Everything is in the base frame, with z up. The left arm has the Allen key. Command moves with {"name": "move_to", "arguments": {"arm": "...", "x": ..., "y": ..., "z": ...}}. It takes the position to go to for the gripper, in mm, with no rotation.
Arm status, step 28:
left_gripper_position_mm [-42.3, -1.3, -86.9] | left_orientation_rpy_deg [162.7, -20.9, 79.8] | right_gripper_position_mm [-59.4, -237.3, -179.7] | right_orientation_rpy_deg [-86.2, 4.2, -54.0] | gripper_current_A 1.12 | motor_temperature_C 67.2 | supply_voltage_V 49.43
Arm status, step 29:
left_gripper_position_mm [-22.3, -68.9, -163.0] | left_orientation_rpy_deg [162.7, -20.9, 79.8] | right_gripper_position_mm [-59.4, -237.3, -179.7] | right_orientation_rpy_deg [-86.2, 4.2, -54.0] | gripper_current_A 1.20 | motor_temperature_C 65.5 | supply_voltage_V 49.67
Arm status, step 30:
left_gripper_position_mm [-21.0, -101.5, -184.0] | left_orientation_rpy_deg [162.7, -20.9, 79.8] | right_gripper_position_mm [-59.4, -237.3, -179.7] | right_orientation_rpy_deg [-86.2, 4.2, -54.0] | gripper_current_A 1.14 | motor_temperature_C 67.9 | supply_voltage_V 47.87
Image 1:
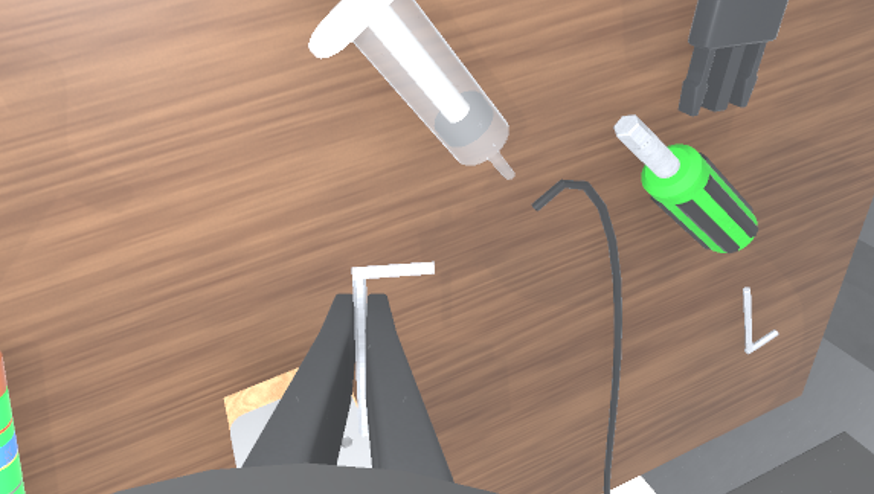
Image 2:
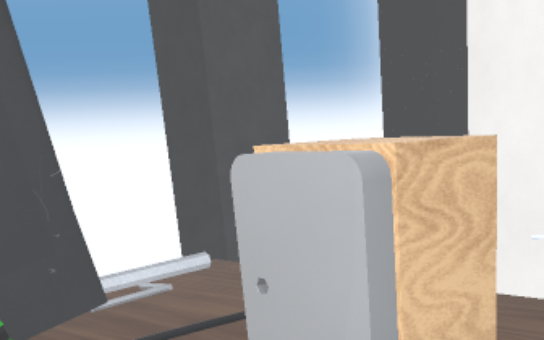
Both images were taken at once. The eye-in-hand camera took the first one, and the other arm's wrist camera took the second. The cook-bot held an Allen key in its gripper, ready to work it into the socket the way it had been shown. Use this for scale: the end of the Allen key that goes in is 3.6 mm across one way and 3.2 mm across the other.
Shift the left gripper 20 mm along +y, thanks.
{"name": "move_to", "arguments": {"arm": "left", "x": -21.0, "y": -81.5, "z": -184.0}}
